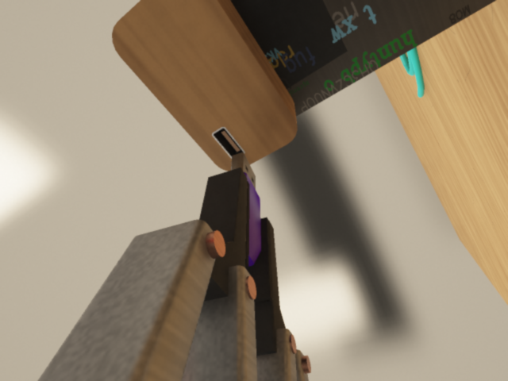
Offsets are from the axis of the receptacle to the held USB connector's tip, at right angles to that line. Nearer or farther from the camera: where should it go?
nearer
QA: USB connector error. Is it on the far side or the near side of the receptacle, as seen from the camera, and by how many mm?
Far side, 4.9 mm
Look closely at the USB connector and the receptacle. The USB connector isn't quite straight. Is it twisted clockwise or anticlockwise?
clockwise
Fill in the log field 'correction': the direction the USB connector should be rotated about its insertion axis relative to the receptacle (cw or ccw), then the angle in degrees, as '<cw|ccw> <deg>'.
ccw 13
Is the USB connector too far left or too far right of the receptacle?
right
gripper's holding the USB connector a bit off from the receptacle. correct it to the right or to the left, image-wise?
to the left
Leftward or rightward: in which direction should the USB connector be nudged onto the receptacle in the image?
Leftward
